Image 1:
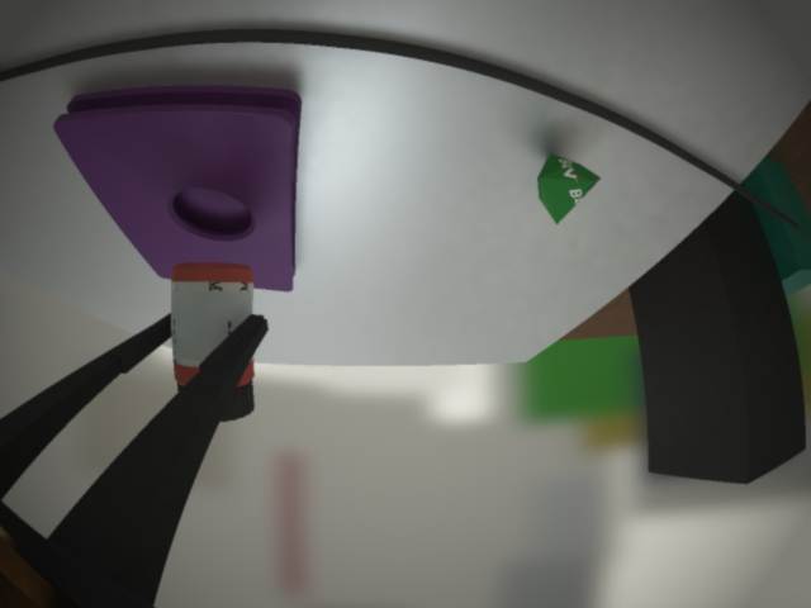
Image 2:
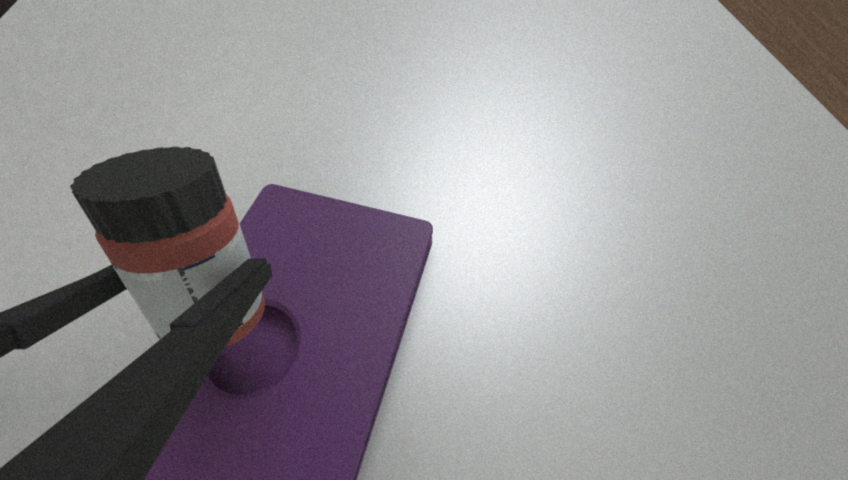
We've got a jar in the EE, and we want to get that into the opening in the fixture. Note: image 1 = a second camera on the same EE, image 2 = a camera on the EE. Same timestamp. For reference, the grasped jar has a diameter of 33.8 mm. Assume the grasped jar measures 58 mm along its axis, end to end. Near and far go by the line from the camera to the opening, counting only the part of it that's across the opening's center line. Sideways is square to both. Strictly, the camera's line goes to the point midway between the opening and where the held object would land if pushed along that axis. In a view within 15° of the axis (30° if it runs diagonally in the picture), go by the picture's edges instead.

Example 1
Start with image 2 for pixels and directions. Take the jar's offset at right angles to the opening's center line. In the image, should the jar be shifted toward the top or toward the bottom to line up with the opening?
Toward the bottom

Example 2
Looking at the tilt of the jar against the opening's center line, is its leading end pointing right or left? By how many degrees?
1° left

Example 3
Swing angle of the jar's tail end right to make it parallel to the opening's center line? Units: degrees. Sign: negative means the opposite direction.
-1

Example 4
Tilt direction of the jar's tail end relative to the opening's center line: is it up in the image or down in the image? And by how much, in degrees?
22° up

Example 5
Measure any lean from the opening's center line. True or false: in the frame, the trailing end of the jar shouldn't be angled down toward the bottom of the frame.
False
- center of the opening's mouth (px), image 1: [210, 217]
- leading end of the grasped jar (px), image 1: [212, 265]
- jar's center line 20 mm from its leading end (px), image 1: [212, 316]
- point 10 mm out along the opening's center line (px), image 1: [204, 238]
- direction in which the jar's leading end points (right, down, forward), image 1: [0.02, -1.00, -0.02]
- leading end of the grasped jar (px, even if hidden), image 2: [216, 319]
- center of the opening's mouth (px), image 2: [249, 345]
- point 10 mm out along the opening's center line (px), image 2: [239, 338]
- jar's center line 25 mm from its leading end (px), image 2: [191, 265]
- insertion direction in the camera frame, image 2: [-0.01, 0.53, 0.85]
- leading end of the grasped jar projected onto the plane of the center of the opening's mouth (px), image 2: [239, 336]
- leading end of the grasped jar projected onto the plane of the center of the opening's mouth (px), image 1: [224, 221]

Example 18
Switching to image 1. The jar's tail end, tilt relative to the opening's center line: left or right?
right

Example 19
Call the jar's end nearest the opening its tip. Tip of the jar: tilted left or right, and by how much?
Left by 12°
